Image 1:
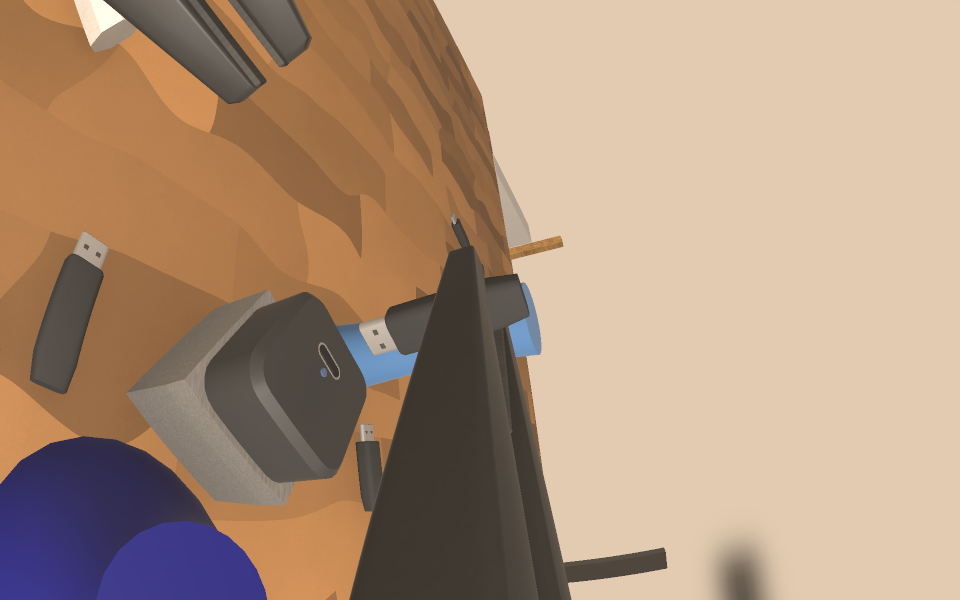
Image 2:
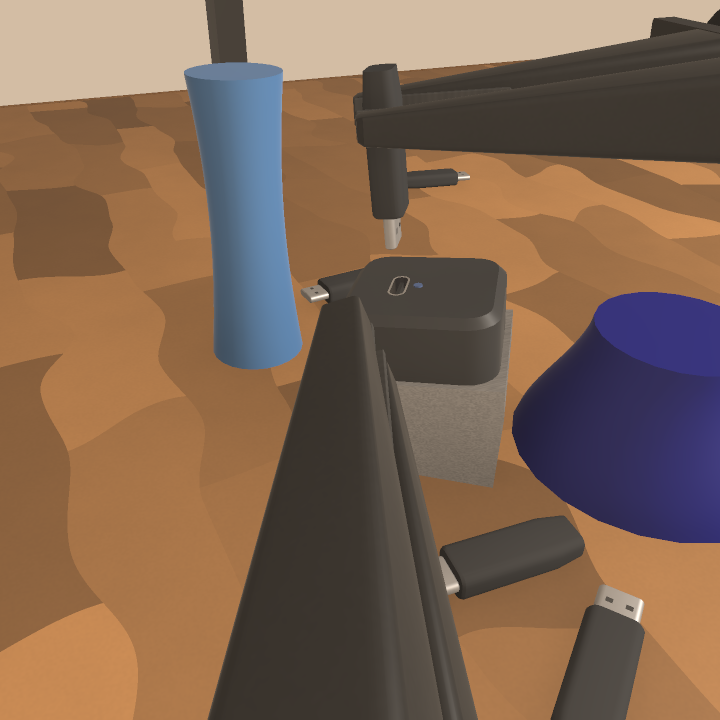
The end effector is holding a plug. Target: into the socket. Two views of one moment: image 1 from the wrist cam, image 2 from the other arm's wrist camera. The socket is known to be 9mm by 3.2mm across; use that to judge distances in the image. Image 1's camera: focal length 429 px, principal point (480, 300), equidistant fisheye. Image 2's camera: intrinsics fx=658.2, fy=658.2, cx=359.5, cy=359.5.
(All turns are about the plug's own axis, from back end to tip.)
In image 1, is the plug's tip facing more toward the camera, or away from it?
Away
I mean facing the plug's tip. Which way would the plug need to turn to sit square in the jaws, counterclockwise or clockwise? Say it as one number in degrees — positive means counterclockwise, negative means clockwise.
-14
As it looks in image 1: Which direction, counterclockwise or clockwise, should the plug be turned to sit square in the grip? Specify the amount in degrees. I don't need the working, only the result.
Counterclockwise, 14°
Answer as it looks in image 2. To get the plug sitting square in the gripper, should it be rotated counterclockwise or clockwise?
Counterclockwise
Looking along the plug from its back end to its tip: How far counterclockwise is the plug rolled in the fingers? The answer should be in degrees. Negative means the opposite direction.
-14
